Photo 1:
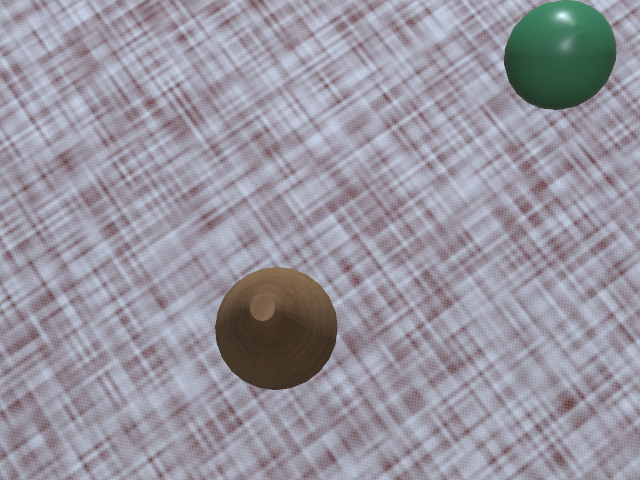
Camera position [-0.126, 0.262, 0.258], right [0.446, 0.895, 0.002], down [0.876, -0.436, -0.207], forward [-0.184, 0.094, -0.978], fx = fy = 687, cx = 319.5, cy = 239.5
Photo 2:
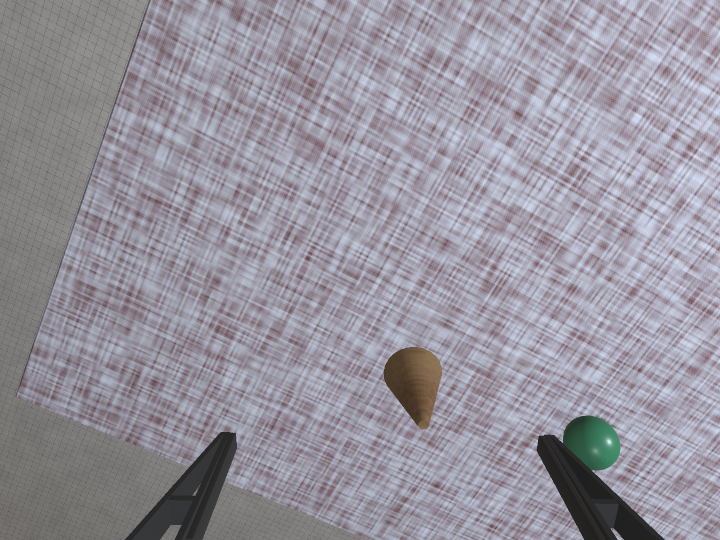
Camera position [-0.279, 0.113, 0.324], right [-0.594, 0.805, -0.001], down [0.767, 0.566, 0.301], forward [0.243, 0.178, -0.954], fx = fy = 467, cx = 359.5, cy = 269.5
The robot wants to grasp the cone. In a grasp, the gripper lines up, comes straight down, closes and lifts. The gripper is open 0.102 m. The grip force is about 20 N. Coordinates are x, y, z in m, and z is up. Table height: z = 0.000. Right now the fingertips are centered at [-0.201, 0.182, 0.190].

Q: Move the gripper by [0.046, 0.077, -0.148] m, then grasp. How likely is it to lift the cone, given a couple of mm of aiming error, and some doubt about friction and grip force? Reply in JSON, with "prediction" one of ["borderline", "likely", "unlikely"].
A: {"prediction": "likely"}

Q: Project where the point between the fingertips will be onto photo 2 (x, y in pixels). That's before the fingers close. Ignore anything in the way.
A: [422, 403]

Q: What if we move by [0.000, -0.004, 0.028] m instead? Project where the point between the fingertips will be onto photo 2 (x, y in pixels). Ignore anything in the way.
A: [381, 499]

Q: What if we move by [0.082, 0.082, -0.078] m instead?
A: [406, 521]

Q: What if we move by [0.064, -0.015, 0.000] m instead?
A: [248, 539]

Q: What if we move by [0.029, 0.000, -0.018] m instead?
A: [339, 461]

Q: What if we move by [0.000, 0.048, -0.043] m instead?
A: [467, 431]

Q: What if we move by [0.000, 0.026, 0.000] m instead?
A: [445, 478]

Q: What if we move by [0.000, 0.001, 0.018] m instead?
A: [392, 480]

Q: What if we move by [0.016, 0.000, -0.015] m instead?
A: [358, 445]
